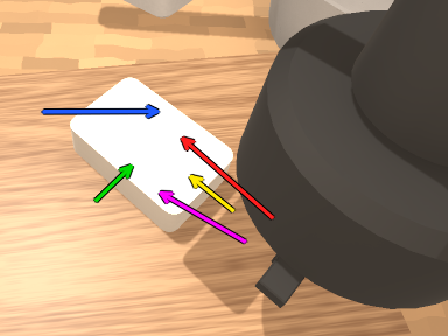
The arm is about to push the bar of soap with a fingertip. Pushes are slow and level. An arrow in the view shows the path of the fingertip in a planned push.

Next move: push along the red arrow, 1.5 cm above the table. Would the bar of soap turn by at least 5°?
Yes.
